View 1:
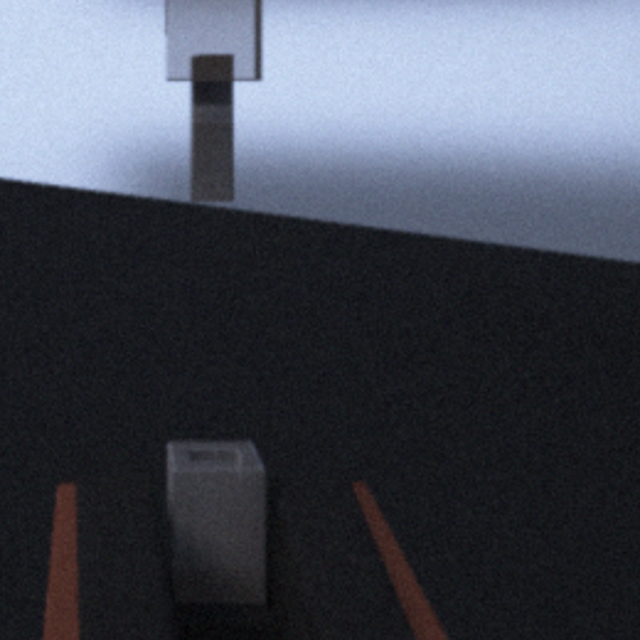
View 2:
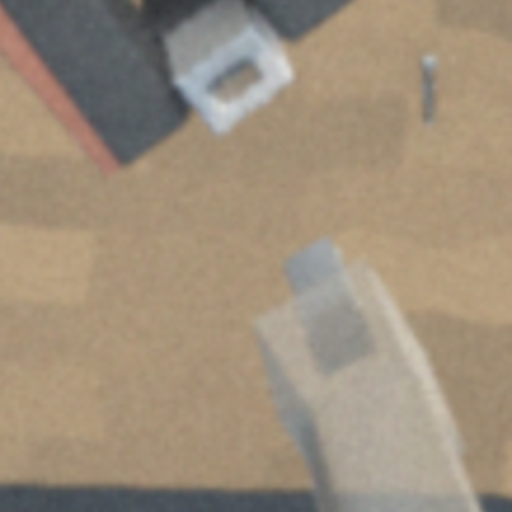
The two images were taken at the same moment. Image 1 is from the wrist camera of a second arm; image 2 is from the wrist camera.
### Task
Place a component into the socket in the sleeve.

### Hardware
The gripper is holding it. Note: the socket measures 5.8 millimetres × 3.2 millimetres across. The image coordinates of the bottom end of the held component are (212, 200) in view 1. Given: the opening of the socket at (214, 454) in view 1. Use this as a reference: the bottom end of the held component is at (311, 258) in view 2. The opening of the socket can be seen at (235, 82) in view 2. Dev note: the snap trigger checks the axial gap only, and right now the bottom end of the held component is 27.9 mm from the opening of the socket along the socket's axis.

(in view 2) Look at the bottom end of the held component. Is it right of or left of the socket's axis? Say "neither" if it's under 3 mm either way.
neither
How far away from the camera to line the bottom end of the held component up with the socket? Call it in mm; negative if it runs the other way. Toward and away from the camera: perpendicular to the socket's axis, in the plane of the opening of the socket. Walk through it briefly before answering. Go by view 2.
View 2: tip at (311, 258), socket at (235, 82)
View 1: tip at (212, 200), socket at (214, 454)
Let g be the gap along the axis, d the offset away from view 2's camera, and s the offset to the right in view 2
s ≈ 1.9 mm
In view 2 it looks 17.4 mm out along the axis: 0.35 g + 0.94 d - 0.01 s = 17.4
In view 1 it looks 29.0 mm out along the axis: 0.92 g + 0.39 d + 0.08 s = 29.0
Solving: g = 27.9 mm, d = 8.1 mm
Final answer: -8.1
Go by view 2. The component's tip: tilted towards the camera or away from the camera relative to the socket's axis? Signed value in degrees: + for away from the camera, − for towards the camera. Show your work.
Tip at (311, 258)
30 mm back along its center line: (370, 430)
If it were straight, that would be at (365, 420)
The difference has a component of 12.3 px away from the camera
At about 11.6 px/mm, that's 12.3 / 11.6 = 1.1 mm
Its tail end leans asin(1.1 / 30) = 2° that way, so its tip points towards the camera
Final answer: -2
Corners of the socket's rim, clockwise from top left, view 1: (187, 448), (237, 448), (241, 459), (190, 460)
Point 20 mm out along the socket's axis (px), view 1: (214, 283)
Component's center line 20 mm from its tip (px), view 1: (212, 35)
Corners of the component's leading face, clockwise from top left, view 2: (281, 261), (328, 234), (341, 255), (294, 282)
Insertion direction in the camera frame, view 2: [-0.06, -0.22, 0.97]
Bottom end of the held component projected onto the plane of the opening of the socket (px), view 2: (274, 147)
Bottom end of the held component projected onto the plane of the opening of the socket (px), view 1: (212, 425)
